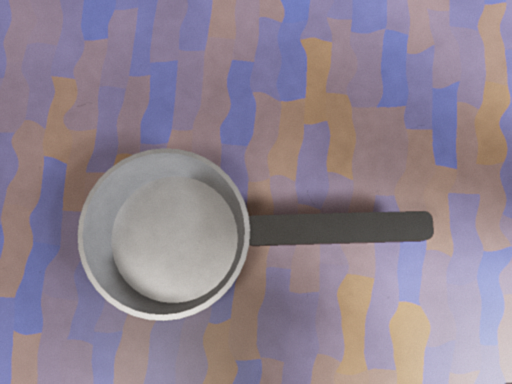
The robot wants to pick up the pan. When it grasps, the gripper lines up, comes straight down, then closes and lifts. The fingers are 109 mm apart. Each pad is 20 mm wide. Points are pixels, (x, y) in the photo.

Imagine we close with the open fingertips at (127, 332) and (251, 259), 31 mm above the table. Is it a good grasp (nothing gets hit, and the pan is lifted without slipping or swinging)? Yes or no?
No
